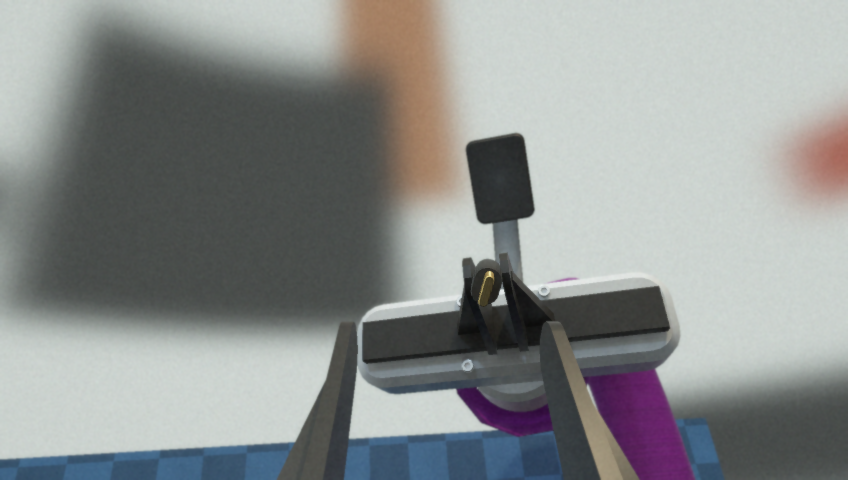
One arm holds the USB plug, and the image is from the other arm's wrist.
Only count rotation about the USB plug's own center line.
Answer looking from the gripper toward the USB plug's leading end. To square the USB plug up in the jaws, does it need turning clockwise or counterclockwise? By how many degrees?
clockwise, 24 degrees
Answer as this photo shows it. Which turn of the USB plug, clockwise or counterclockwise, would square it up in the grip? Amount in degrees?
counterclockwise, 24 degrees
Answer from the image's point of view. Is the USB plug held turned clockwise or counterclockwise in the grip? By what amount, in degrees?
clockwise, 24 degrees
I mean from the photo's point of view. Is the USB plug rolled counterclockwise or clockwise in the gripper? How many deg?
clockwise, 24 degrees
